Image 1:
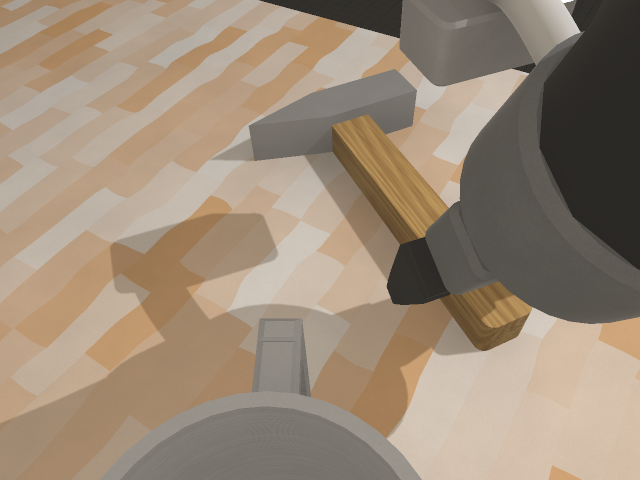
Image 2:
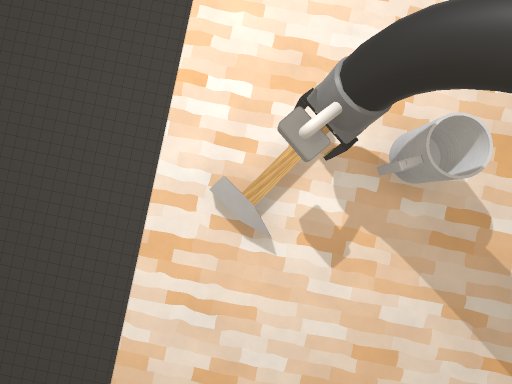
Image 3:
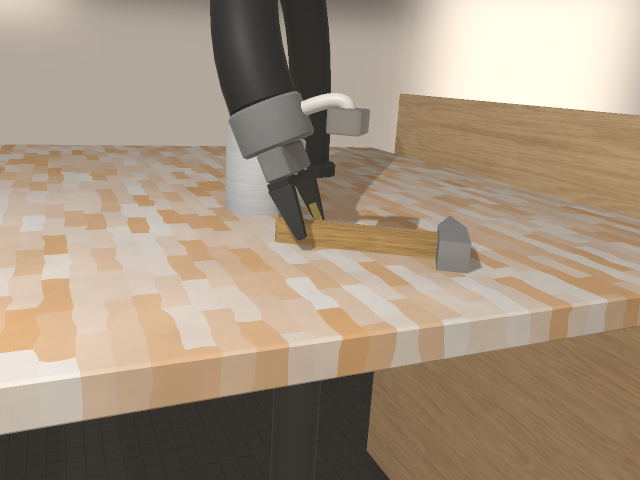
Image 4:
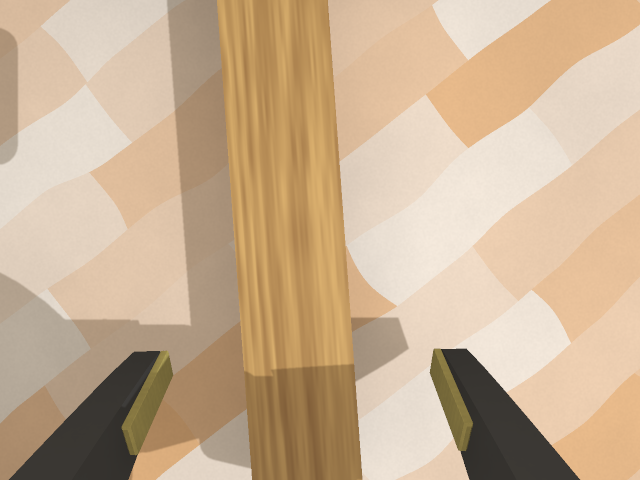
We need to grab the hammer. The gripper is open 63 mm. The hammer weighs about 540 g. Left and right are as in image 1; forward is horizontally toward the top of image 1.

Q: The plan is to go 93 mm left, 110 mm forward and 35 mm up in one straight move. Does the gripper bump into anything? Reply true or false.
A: false
